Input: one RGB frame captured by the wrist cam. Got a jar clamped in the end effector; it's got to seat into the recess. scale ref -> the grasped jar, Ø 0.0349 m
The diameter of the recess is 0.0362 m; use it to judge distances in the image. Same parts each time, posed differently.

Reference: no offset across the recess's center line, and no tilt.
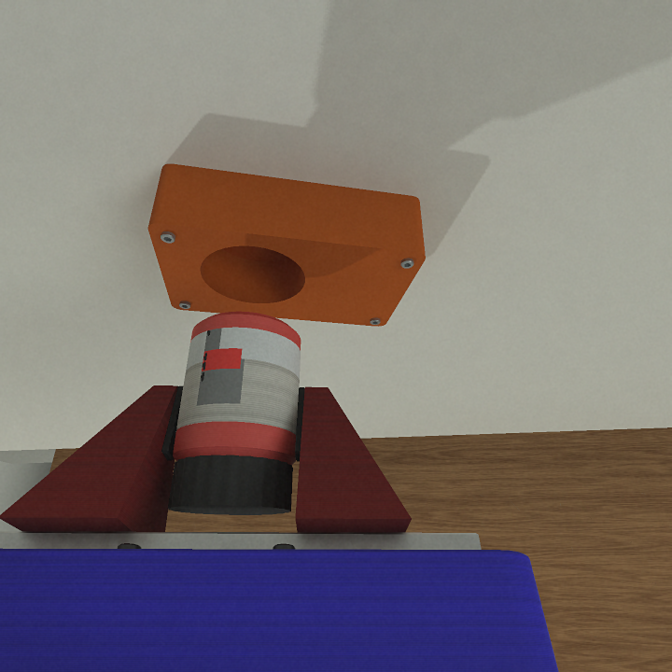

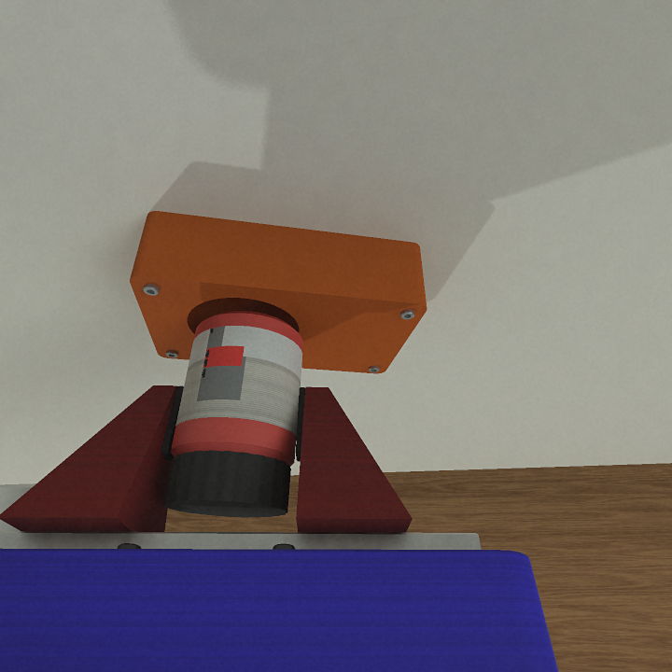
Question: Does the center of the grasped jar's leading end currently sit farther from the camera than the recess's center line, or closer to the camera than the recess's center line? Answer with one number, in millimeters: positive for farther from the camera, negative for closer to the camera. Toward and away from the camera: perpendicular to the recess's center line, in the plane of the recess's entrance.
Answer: 1.2

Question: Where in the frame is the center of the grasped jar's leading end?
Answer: [251, 335]

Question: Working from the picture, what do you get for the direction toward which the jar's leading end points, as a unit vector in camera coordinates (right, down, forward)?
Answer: [0.03, -0.88, 0.48]

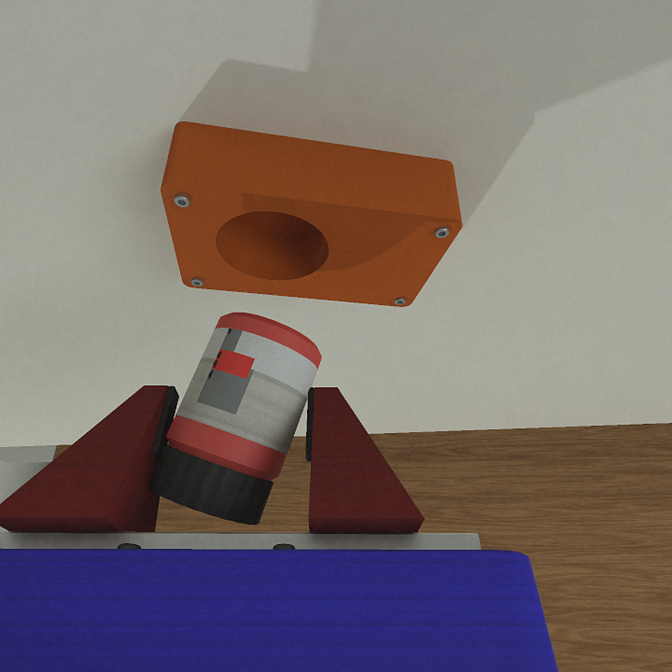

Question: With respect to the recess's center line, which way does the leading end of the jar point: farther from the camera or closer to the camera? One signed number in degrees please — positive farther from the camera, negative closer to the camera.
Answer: -10

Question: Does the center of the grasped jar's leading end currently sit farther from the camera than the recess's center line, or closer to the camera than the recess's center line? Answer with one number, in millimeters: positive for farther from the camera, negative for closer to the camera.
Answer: 12.0

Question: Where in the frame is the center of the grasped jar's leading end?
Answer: [273, 334]

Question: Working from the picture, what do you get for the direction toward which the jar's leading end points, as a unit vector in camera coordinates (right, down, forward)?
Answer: [0.32, -0.90, 0.31]

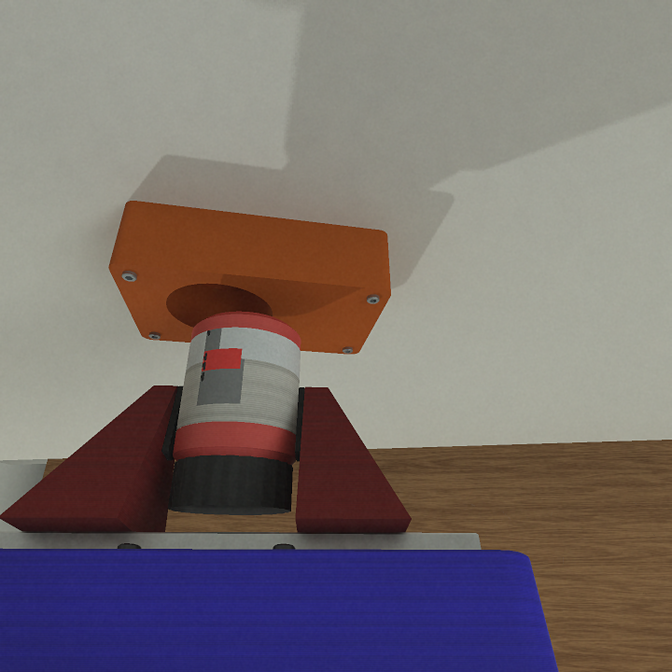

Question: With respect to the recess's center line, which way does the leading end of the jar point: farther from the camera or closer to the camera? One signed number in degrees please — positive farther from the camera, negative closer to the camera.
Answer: 0

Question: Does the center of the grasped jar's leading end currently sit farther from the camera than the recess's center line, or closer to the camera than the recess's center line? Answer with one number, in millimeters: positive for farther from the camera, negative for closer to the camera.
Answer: -7.2

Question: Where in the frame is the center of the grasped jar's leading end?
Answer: [248, 334]

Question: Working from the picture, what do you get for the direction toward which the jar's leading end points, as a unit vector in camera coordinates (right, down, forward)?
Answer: [0.00, -0.90, 0.44]

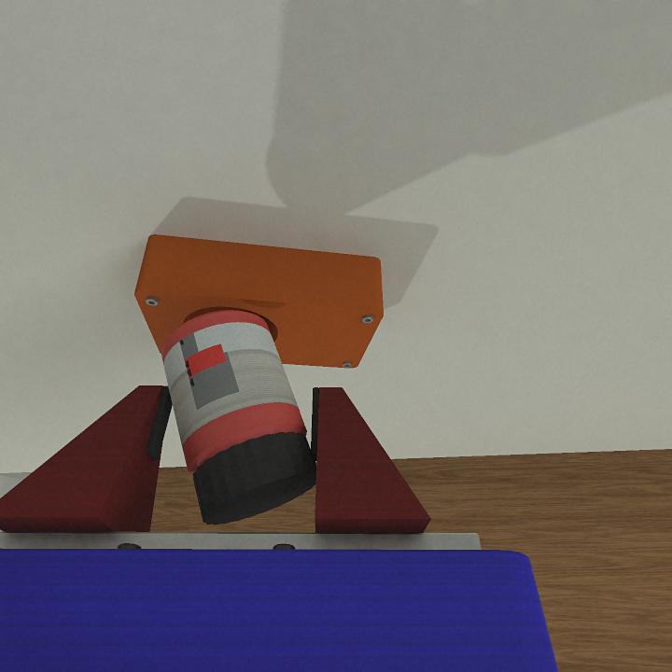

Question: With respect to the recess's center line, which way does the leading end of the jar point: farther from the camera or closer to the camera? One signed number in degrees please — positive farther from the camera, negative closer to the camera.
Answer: 8

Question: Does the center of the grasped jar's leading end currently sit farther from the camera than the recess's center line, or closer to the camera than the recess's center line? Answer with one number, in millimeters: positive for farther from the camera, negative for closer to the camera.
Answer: -21.4

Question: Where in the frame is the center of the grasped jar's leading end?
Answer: [215, 339]

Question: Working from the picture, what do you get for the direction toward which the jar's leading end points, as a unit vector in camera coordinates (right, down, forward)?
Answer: [-0.37, -0.81, 0.46]

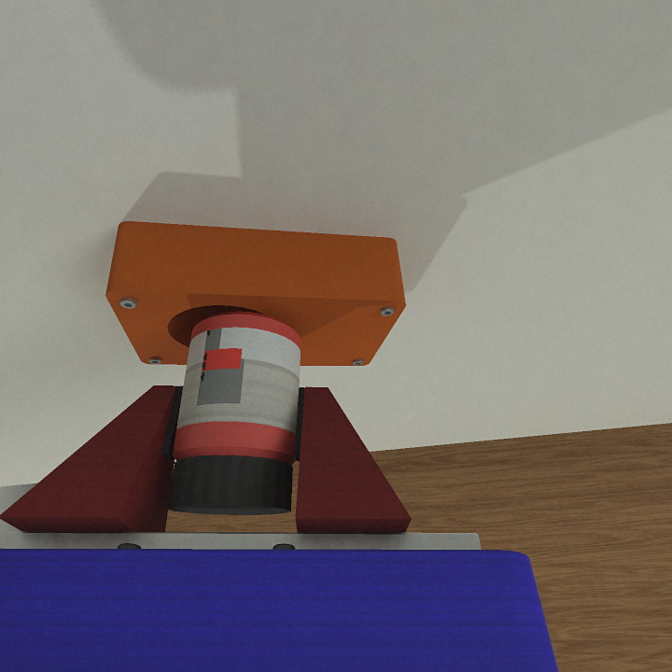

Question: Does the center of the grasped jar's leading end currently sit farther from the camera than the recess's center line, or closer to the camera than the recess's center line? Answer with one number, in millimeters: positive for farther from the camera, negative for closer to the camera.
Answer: -1.7

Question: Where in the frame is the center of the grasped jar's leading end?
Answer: [248, 334]

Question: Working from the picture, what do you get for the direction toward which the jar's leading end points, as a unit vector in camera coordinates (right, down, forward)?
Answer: [0.00, -0.90, 0.44]

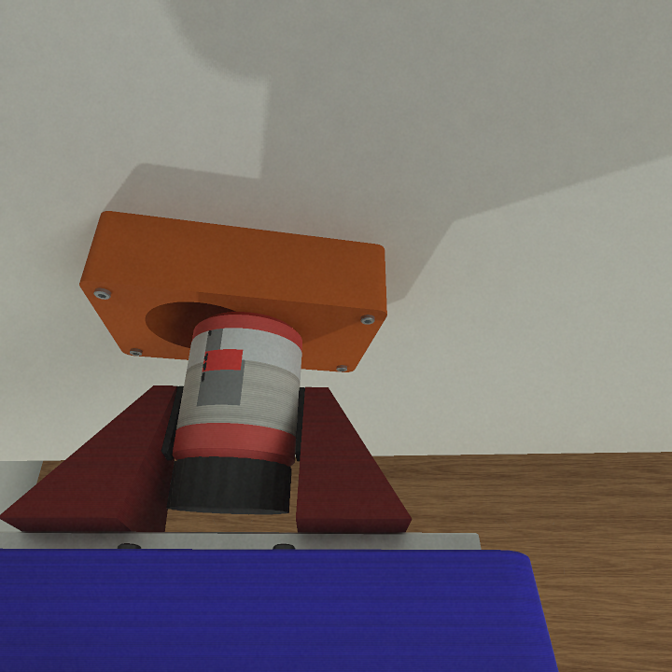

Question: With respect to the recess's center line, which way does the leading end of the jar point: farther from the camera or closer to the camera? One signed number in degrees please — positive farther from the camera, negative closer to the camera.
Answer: -1

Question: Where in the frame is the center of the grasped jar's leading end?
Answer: [249, 333]

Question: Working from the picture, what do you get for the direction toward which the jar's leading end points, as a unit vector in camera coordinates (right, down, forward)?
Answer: [0.02, -0.91, 0.42]

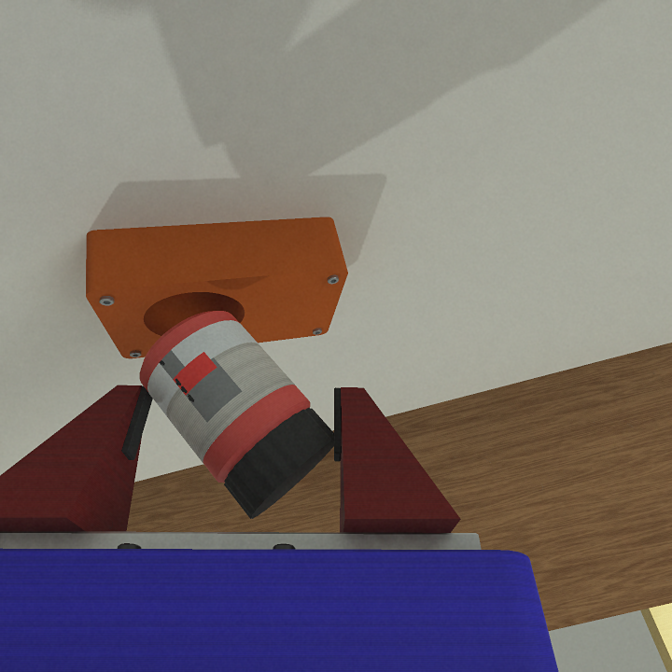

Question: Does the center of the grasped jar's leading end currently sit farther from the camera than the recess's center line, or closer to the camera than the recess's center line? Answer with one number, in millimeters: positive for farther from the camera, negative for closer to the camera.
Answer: -17.0

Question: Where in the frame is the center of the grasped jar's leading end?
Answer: [186, 346]

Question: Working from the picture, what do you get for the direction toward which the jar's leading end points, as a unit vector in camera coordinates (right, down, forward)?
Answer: [-0.67, -0.69, 0.26]
